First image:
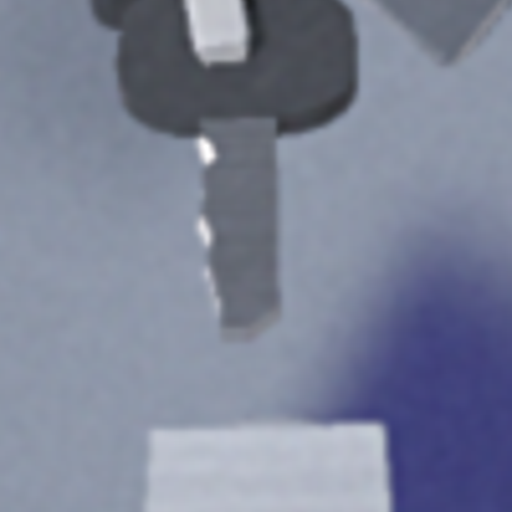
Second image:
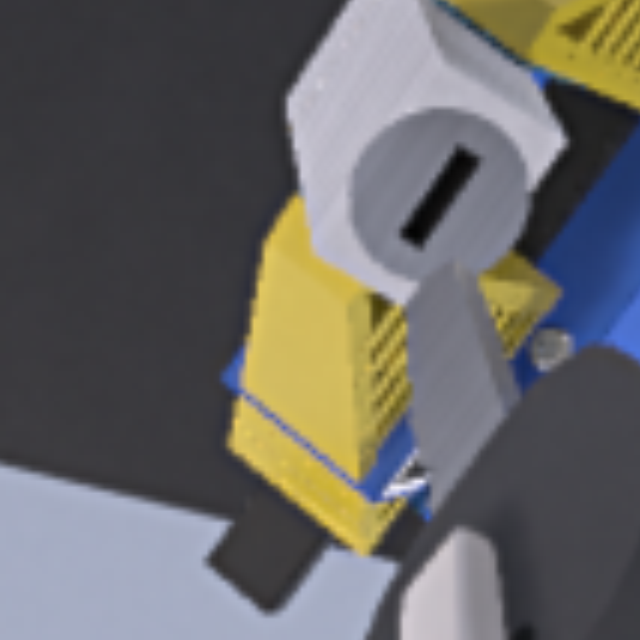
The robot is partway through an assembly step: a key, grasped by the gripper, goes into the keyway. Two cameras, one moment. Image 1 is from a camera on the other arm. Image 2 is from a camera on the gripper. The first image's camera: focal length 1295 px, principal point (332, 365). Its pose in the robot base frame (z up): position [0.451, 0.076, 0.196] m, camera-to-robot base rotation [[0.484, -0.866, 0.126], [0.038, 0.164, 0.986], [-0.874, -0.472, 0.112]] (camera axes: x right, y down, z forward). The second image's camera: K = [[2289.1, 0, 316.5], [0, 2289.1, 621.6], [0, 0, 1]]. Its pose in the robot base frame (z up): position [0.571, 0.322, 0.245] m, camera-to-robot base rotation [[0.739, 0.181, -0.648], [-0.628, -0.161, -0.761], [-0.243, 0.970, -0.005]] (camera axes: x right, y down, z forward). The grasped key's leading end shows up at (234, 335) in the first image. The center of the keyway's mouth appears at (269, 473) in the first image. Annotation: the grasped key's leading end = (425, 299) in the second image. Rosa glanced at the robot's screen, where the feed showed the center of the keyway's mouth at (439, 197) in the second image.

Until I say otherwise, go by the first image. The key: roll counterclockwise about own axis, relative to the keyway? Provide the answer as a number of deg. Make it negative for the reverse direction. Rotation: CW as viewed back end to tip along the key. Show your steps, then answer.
Across its tip, its midline runs from (221, 336) to (248, 335)
Matched to the keyway, that would run from (221, 336) to (248, 335)
So it's rolled about 0°
Final answer: 0

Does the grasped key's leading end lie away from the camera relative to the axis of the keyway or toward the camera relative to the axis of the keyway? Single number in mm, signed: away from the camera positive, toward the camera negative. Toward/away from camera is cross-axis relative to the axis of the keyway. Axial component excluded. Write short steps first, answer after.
The first image: tip at (234, 335), keyway at (269, 473)
The second image: tip at (425, 299), keyway at (439, 197)
Let g be the gap along the axis, d the offset away from the first image's camera, and s the offset to the right in the first image
s ≈ -3.1 mm
In the first image it looks 12.8 mm out along the axis: 0.79 g - 0.61 d - 0.01 s = 12.8
In the second image it looks -3.4 mm across the axis (right is positive): -0.63 d + 0.77 s = -3.4
Solving: g = 17.4 mm, d = 1.6 mm
Final answer: 1.6

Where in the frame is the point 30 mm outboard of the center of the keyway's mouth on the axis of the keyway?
(267, 233)

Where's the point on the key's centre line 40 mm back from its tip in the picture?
(238, 82)

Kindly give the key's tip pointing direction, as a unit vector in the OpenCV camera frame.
[0.04, 0.74, -0.68]

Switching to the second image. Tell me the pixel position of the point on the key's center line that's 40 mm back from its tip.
(500, 549)

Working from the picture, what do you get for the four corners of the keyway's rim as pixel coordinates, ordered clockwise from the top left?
(458, 143), (483, 159), (420, 250), (395, 235)

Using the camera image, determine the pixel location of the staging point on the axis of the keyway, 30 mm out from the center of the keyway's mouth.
(489, 340)

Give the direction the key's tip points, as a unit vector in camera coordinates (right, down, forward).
[-0.07, -0.49, 0.87]

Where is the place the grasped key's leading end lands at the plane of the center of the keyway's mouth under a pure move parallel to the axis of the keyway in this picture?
(402, 220)

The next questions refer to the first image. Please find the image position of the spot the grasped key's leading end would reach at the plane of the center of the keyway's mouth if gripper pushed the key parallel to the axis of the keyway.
(232, 485)

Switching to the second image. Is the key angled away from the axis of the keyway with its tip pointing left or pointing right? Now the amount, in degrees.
0°
